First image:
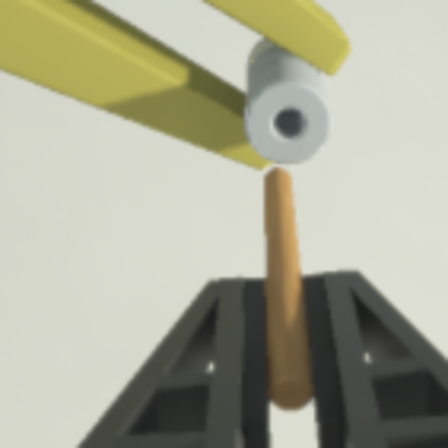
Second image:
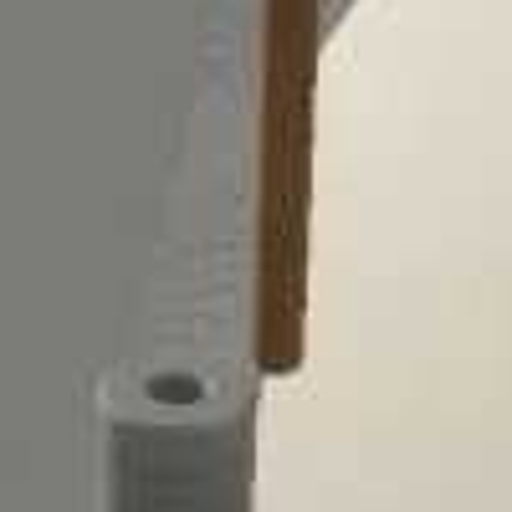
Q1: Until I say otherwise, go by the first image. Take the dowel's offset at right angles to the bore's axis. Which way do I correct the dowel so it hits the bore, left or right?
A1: right
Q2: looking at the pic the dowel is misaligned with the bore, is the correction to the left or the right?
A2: to the right
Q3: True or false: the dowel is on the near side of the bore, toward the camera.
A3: False
